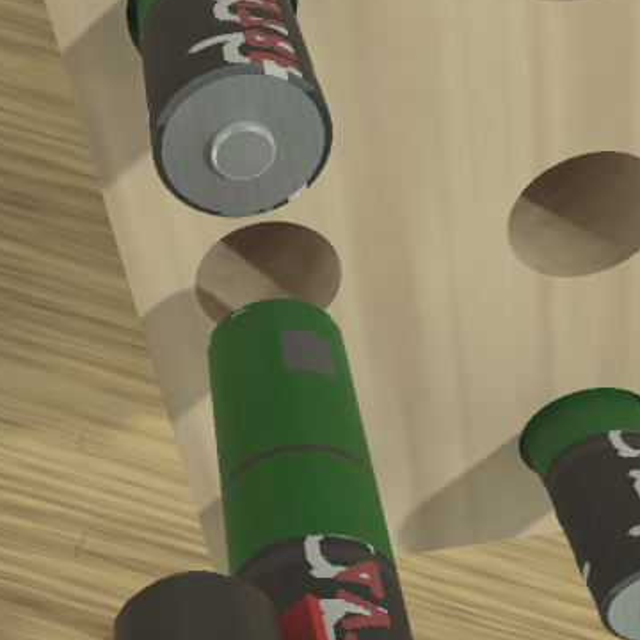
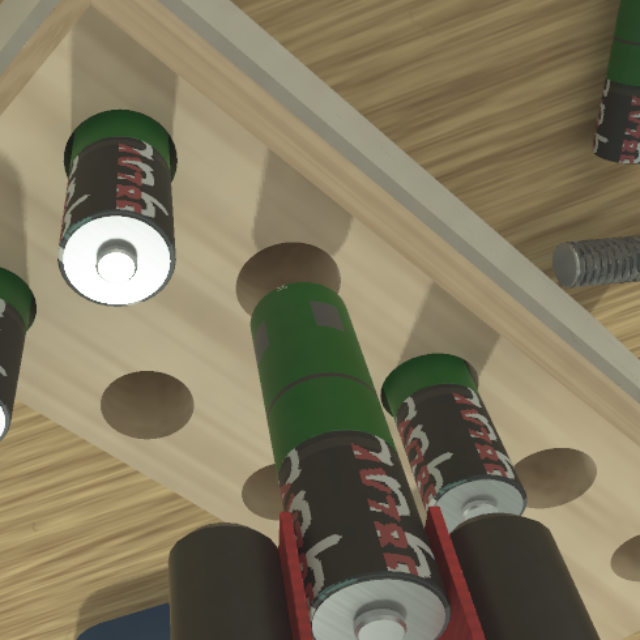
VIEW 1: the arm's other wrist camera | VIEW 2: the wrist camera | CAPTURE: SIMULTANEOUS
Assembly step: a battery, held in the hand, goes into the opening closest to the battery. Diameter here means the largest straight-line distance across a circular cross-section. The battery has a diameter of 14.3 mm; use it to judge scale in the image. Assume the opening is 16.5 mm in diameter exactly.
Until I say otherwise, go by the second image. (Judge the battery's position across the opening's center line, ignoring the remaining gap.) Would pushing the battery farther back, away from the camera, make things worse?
No
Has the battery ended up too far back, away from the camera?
No
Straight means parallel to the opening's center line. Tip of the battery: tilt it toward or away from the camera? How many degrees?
Toward, 2°
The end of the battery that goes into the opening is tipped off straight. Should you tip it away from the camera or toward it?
toward
